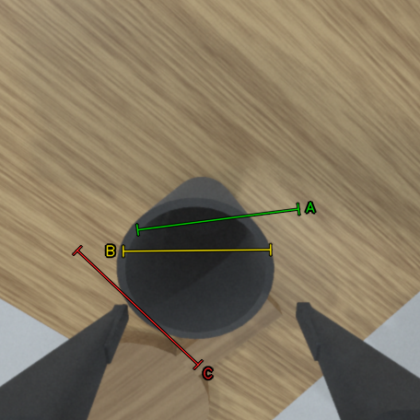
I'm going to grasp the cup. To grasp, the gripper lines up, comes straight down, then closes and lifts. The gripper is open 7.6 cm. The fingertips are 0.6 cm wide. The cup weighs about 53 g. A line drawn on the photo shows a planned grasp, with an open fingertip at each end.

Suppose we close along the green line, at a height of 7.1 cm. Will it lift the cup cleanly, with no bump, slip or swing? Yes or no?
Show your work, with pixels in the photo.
Open fingertips: (137, 229) and (298, 209)
Way in: a finger hits the cup at (123, 259).
Answer: No
